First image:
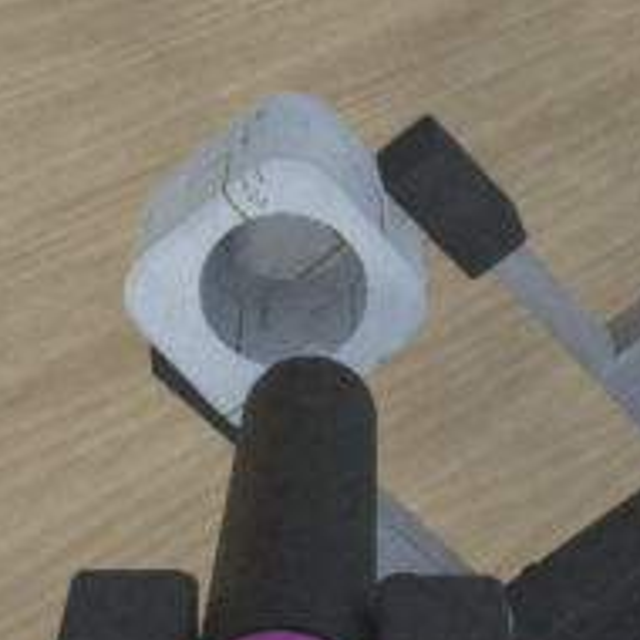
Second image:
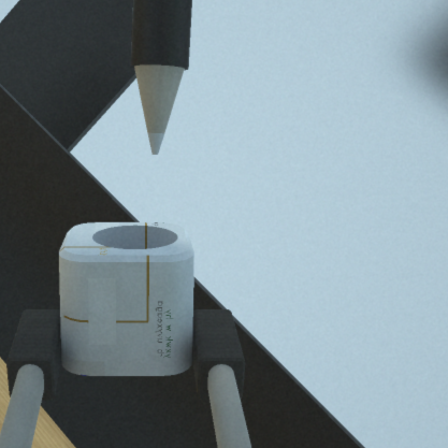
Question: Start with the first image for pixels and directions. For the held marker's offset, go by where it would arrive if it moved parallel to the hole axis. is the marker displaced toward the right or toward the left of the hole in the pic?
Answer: toward the right
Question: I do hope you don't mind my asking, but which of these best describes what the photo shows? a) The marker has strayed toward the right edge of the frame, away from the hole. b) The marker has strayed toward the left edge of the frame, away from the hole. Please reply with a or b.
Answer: a
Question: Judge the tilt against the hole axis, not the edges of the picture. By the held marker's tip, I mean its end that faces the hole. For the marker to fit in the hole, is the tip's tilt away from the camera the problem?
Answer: Yes
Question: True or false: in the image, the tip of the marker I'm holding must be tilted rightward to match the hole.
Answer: False
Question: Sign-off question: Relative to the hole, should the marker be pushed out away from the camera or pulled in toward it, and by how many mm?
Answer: Out away from the camera, 2.8 mm
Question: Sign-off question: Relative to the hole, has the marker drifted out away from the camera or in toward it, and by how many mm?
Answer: In toward the camera, 2.8 mm
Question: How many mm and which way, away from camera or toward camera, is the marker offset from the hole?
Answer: 2.8 mm toward the camera.
